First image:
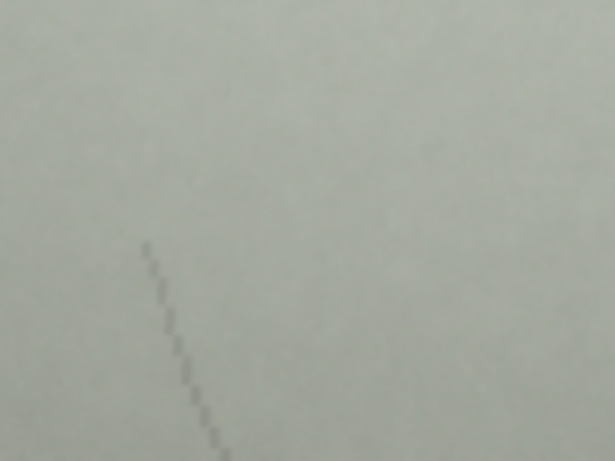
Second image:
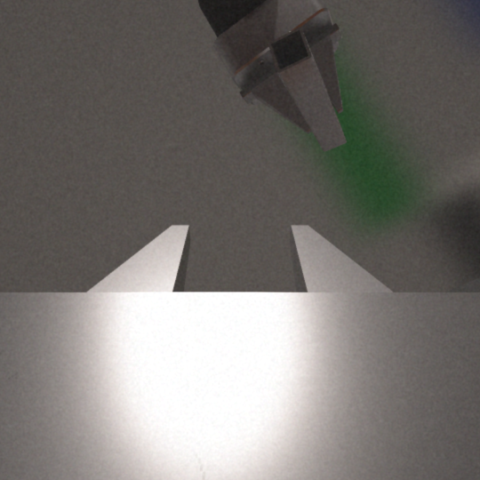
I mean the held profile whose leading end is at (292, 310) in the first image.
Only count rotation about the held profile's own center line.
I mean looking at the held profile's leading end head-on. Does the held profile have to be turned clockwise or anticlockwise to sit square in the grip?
anticlockwise
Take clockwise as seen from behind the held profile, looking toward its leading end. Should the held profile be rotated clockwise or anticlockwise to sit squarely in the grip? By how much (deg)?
clockwise, 11°
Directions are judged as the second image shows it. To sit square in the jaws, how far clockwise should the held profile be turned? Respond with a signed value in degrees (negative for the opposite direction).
-11
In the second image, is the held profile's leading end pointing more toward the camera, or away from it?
toward
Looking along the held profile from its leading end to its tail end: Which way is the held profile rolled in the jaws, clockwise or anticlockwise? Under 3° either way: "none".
clockwise
